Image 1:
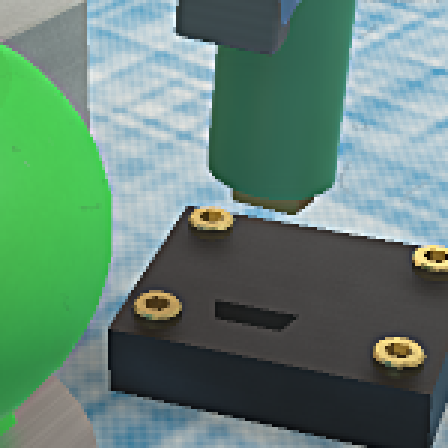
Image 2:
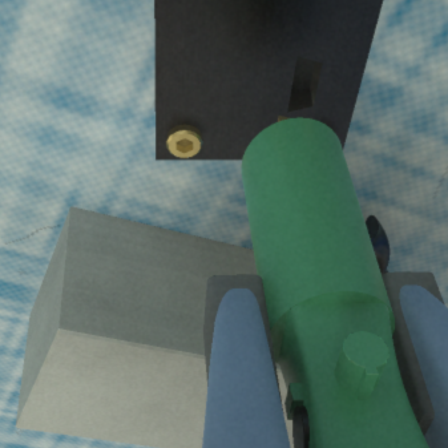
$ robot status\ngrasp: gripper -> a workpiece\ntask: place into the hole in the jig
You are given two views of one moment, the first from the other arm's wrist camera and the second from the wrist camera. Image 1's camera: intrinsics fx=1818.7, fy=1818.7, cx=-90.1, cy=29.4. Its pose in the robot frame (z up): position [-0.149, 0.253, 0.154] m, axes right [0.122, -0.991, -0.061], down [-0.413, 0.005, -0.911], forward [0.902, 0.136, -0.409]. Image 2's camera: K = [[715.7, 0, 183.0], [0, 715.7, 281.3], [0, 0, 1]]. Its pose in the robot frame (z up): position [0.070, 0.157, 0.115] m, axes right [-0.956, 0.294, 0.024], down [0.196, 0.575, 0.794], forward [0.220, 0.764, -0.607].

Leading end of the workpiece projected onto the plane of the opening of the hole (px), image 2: [276, 82]
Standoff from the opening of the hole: 15.8 mm
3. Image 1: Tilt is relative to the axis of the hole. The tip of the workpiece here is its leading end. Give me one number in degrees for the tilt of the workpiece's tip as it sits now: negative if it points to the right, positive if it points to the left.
+4°
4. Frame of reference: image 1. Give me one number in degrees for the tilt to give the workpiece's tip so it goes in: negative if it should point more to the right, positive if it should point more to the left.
-4°
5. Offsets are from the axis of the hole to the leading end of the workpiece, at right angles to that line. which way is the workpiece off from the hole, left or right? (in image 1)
right
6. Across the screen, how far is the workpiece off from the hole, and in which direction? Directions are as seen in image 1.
1.8 mm to the right
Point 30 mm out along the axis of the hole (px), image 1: [255, 125]
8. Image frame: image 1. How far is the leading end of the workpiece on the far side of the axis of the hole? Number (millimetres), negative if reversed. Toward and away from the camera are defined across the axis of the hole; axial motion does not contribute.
4.8
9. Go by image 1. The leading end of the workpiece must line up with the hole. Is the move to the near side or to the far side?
Near side
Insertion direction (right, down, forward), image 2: [-0.02, -0.79, 0.61]
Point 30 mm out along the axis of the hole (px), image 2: [330, 209]
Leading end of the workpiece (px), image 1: [267, 201]
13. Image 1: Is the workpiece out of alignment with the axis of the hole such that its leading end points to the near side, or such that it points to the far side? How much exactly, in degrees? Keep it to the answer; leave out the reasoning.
Far side, 2°
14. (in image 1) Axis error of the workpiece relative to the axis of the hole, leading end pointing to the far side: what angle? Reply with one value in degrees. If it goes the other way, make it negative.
2
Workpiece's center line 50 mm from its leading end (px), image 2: [347, 408]
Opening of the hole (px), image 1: [252, 315]
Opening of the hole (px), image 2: [305, 85]
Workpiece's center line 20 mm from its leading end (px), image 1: [280, 74]
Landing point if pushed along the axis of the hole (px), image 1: [265, 297]
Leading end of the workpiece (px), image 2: [286, 143]
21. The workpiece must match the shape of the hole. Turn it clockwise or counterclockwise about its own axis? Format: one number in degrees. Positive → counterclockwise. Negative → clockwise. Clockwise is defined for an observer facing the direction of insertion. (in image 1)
0
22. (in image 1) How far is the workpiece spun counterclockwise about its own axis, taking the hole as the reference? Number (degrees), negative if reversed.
0
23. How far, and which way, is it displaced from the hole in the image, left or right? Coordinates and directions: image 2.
4.7 mm left
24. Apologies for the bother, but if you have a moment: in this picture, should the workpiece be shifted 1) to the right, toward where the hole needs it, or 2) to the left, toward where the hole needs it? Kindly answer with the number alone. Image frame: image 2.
1
